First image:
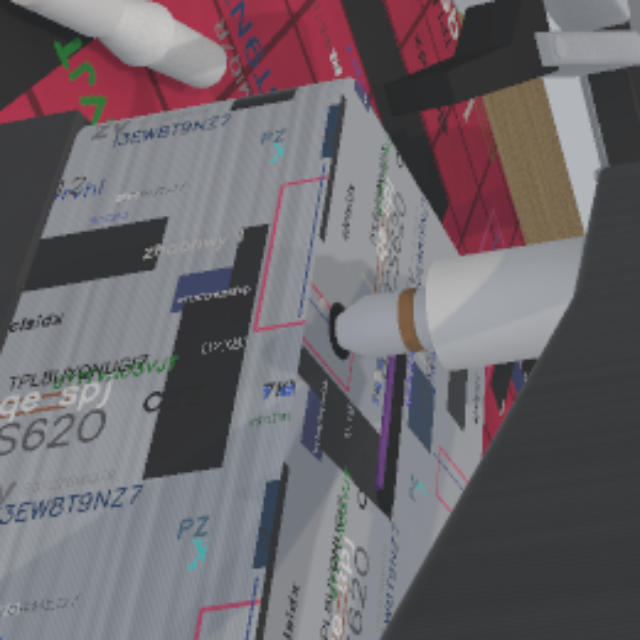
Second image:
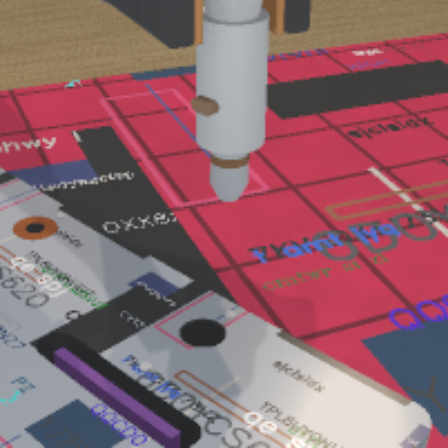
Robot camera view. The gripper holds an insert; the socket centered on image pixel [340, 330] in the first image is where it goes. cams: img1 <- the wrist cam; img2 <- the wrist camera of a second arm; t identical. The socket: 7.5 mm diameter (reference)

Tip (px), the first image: [342, 331]
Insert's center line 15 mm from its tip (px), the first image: [469, 311]
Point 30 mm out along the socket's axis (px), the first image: [551, 296]
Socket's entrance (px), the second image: [202, 332]
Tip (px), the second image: [228, 196]
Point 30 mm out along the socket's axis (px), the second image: [207, 178]
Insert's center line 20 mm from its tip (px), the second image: [231, 99]
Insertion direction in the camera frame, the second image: [0.01, 0.92, 0.40]
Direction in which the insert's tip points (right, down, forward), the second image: [0.02, 0.92, 0.40]
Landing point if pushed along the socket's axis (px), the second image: [226, 248]
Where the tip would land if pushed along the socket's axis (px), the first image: [246, 347]
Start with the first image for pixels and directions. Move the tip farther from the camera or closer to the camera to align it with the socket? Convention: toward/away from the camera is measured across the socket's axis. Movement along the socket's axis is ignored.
Farther
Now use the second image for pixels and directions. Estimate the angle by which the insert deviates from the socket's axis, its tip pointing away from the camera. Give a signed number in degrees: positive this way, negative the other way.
0
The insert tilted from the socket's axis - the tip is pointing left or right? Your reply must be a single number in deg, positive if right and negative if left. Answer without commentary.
0
